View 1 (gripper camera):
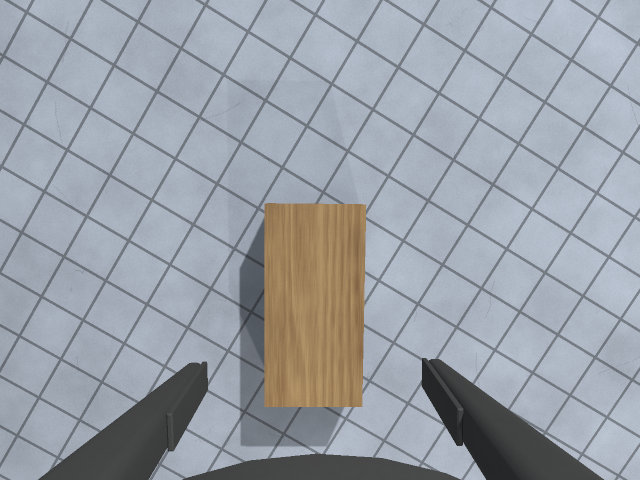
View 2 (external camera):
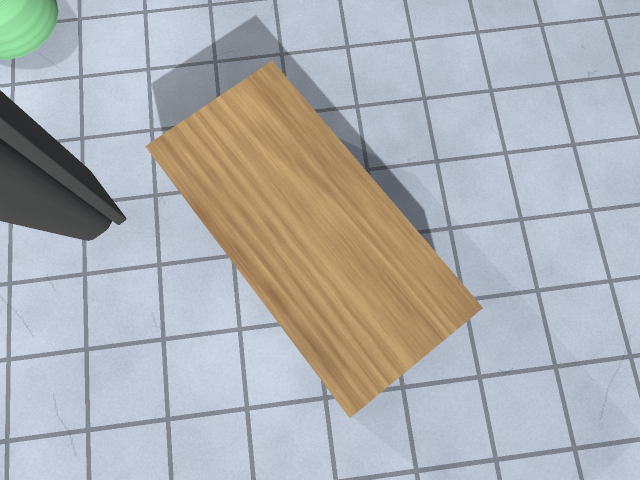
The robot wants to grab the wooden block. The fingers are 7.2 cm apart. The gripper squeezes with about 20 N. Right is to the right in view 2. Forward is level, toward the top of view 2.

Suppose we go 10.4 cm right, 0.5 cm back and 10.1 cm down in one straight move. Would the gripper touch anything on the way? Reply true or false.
false
